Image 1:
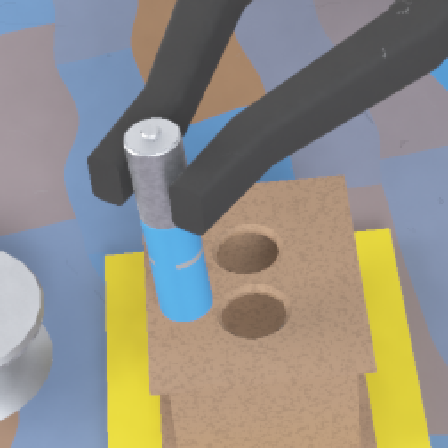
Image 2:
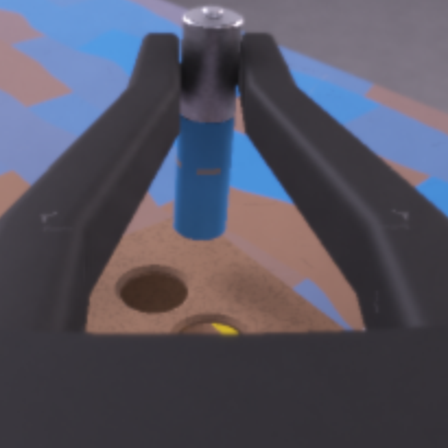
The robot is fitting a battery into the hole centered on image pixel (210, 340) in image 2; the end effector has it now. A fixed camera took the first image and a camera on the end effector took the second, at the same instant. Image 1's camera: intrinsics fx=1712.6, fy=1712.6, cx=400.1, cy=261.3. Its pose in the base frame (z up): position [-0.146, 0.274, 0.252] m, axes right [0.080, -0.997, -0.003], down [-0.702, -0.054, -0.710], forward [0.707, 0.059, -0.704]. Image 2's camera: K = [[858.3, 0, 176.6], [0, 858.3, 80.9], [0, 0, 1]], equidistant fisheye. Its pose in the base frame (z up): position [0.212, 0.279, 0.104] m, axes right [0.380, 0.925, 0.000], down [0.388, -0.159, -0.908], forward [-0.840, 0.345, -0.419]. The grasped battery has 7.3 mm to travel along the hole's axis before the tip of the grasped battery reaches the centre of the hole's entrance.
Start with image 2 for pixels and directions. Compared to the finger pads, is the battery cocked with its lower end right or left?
left

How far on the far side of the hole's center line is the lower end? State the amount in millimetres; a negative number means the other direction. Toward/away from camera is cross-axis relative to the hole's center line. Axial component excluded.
25.1

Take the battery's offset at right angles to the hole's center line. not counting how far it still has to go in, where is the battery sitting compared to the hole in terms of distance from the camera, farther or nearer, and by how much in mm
farther, 25.1 mm

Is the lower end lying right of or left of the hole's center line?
left

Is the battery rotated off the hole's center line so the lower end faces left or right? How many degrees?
2° left

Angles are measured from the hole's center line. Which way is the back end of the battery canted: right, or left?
It's canted right.

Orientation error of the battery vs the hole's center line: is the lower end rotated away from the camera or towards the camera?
towards

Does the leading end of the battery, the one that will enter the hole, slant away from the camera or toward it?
toward
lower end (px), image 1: [186, 303]
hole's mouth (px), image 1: [247, 248]
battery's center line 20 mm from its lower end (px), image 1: [171, 231]
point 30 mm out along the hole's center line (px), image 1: [237, 140]
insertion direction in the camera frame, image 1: [0.00, 0.71, 0.70]
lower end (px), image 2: [199, 227]
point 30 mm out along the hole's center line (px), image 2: [214, 199]
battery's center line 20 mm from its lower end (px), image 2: [205, 137]
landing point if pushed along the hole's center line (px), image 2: [199, 257]
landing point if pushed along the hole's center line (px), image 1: [190, 329]
